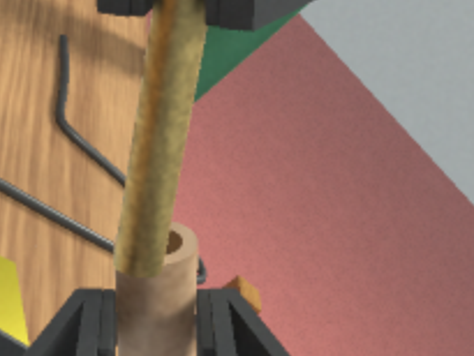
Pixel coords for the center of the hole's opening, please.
(155, 241)
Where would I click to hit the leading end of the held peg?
(137, 266)
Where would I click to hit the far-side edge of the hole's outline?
(155, 227)
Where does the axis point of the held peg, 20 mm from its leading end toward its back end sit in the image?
(161, 128)
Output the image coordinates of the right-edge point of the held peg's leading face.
(162, 269)
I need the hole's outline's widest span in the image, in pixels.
54 px
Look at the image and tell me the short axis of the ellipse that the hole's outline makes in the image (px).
29 px
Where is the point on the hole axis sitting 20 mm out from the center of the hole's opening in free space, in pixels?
(155, 114)
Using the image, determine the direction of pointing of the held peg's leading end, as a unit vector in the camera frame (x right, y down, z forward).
[-0.16, 0.85, 0.50]
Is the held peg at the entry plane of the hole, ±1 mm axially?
Yes
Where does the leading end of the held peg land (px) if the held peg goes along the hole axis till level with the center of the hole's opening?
(137, 271)
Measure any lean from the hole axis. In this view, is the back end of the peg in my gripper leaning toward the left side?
No
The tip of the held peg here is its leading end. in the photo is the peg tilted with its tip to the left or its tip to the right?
left
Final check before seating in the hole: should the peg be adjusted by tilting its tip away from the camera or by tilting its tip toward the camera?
It should be adjusted by tilting its tip 8° away from the camera.
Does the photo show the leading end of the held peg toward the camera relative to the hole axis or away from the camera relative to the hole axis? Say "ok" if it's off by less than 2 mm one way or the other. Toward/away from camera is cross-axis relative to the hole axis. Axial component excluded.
Toward
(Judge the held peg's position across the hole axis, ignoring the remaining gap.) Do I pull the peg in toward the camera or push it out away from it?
Push it out away from the camera, 7.7 mm.
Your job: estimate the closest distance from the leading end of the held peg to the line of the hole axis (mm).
8.2 mm
